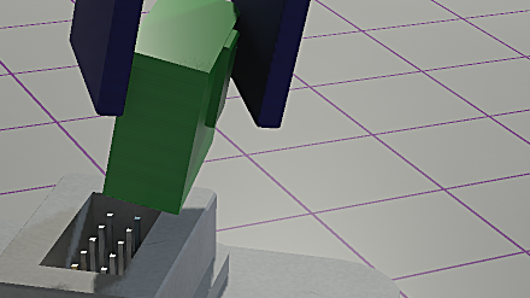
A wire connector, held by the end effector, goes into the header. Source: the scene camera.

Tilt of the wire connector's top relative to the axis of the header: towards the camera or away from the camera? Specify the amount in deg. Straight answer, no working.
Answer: Towards, 5°
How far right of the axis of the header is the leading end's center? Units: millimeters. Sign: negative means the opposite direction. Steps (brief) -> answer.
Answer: Leading end at (159, 168), header at (106, 231)
Gap along the axis ≈ 7.1 mm
Pushed straight in, it lands at (160, 212)
Its miss has a component of 53.8 px right
Scale that way ≈ 6.97 px/mm
Offset = 53.8 / 6.97 = 7.7 mm
=> +7.7
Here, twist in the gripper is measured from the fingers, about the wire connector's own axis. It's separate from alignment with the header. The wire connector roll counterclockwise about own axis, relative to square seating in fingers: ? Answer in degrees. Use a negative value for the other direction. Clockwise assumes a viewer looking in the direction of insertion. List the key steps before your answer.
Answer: Across its leading end, its midline runs from (123, 158) to (195, 178)
Square in the fingers, that would run from (122, 166) to (195, 171)
So it's rolled about 25° clockwise
=> -25
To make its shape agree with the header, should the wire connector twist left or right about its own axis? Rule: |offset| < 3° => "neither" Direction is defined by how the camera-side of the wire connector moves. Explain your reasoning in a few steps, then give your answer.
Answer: Across its leading end, its midline runs from (123, 158) to (195, 178)
Matched to the header, that would run from (123, 158) to (195, 179)
So it's rolled about 2° right
=> neither
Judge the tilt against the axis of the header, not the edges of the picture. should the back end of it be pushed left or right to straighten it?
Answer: left
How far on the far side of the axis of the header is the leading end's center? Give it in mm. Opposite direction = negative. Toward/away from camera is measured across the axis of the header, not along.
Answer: +6.2
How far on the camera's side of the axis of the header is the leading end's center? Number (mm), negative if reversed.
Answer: -6.2
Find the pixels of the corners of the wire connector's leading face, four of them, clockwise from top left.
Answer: (142, 124), (212, 144), (178, 216), (101, 195)
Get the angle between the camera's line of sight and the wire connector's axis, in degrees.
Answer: 62°
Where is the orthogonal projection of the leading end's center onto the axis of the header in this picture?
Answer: (105, 186)
